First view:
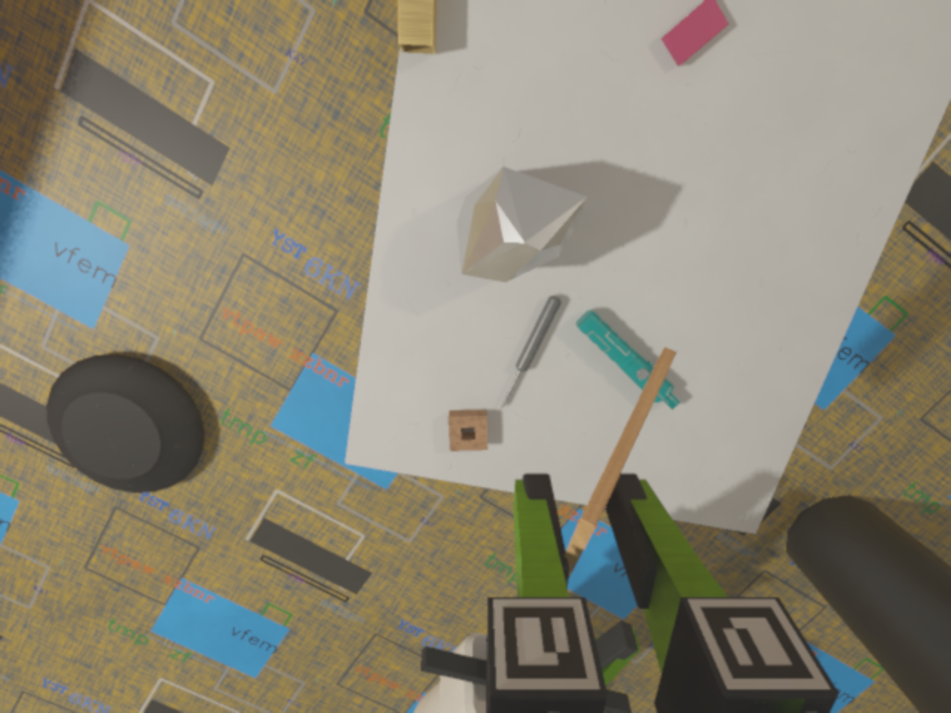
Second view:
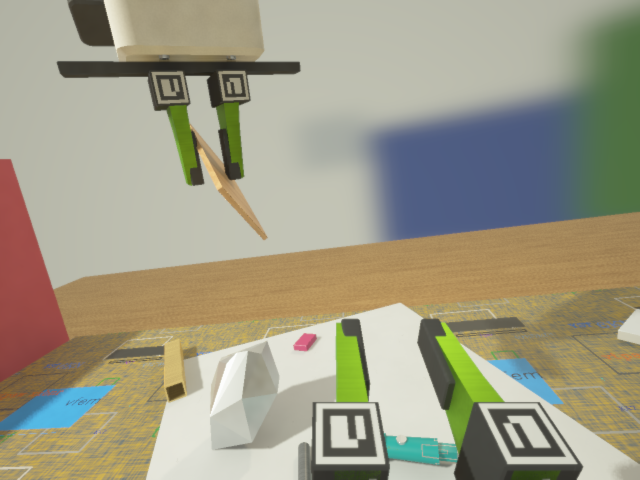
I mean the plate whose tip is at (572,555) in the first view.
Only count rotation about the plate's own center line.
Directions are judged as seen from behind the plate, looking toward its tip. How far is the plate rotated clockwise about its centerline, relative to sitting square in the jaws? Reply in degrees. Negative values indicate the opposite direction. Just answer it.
31
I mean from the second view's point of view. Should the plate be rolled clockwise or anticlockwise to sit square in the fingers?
clockwise
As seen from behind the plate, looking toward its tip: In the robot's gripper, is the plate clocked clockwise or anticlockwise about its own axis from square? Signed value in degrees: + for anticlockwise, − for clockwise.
-31
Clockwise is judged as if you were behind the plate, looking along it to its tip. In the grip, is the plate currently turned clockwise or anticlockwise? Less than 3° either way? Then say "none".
clockwise
